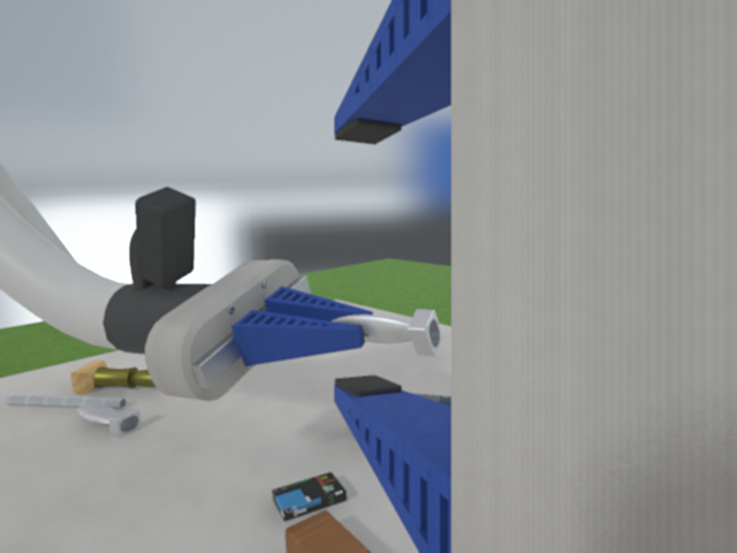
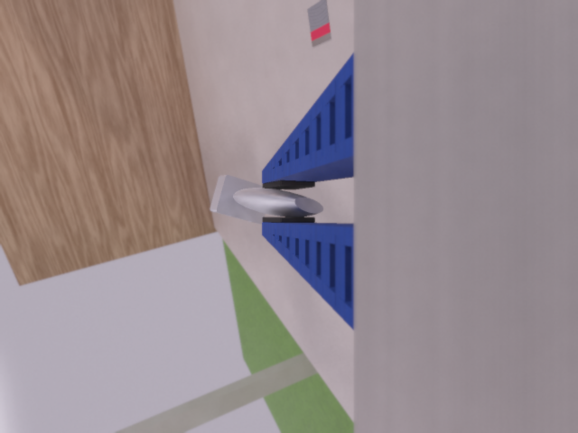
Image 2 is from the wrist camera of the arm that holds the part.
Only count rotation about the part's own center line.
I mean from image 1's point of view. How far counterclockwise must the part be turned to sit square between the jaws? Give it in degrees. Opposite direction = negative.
-15
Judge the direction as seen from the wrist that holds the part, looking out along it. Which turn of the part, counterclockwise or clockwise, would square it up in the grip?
Counterclockwise
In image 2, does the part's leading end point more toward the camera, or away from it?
Away
